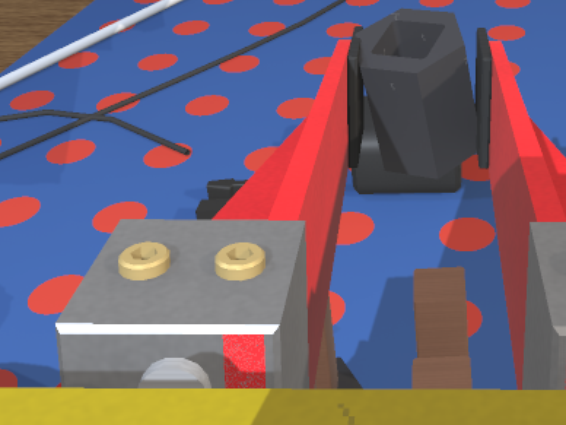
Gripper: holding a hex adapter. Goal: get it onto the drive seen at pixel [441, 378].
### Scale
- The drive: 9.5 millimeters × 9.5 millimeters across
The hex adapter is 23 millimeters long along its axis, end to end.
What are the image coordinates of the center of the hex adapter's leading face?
(429, 143)
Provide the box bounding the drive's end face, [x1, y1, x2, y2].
[412, 355, 472, 402]
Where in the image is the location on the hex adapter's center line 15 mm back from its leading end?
(415, 75)
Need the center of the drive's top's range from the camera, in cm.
16.3 cm
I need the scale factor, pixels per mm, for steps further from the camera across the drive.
4.7
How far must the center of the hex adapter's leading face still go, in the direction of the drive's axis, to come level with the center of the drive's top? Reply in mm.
26.8 mm
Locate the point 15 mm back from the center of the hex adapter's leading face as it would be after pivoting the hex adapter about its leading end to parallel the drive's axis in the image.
(425, 66)
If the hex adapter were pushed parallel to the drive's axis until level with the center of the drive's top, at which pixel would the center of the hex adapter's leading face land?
(436, 267)
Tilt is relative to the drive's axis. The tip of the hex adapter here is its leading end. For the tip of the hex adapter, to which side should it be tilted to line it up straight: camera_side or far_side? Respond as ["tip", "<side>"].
["tip", "camera_side"]
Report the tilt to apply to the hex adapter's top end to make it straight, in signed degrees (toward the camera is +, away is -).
-10°
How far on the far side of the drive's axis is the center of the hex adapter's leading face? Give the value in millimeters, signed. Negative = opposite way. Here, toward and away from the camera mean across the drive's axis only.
27.9
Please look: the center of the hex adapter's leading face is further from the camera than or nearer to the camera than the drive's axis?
further
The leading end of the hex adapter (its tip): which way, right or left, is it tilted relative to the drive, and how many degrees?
Right, 6°
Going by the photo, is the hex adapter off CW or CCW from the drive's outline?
It's off 23° CW.
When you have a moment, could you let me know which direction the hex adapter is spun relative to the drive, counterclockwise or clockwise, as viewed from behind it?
Clockwise
